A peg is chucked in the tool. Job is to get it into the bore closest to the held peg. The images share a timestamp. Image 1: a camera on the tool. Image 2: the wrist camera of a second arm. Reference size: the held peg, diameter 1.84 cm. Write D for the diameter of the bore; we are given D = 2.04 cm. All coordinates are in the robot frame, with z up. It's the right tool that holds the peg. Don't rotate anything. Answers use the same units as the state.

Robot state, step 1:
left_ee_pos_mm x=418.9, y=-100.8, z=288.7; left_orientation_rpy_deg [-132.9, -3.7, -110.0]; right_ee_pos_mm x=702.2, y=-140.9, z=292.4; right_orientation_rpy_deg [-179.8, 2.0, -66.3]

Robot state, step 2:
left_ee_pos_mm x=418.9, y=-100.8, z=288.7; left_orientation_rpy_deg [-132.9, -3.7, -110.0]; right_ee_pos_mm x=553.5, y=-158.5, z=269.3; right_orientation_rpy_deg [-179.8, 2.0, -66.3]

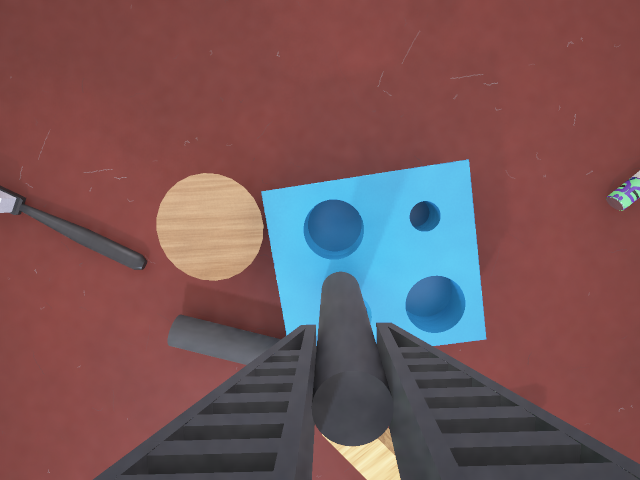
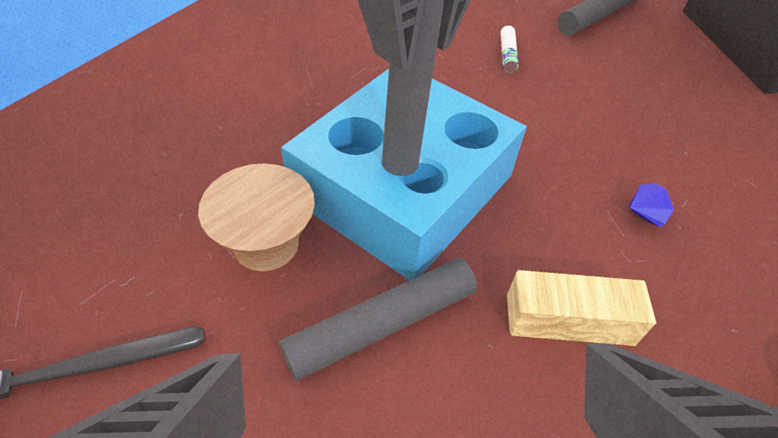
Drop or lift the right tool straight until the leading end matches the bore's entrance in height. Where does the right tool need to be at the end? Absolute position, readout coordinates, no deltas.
x=553.5, y=-158.5, z=268.9

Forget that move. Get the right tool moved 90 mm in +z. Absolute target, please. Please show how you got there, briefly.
Now at x=553.5, y=-158.5, z=269.3
Move by x=0.0, y=0.0, z=90.0
x: 553.5 + 0.0 = 553.5
y: -158.5 + 0.0 = -158.5
z: 269.3 + 90.0 = 359.3
Answer: x=553.5, y=-158.5, z=359.3
